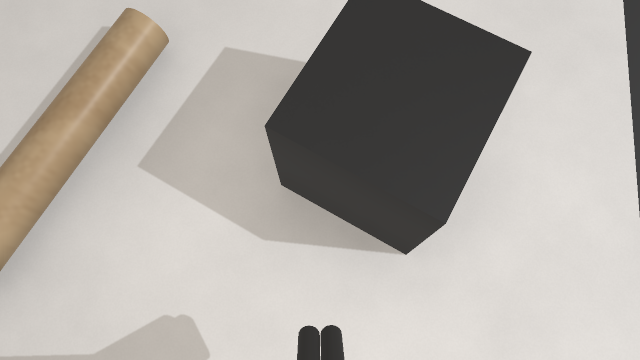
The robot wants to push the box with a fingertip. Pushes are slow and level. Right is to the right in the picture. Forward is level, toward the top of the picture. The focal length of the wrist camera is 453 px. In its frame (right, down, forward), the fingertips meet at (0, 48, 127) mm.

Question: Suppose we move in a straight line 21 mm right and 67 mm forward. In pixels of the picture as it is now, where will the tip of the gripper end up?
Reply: (385, 129)

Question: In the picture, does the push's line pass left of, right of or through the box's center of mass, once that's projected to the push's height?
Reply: Through it

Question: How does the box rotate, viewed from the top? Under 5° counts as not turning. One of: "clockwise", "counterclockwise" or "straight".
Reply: straight

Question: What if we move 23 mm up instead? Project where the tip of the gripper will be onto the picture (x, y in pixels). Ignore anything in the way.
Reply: (320, 356)

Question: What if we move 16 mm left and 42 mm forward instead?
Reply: (267, 206)
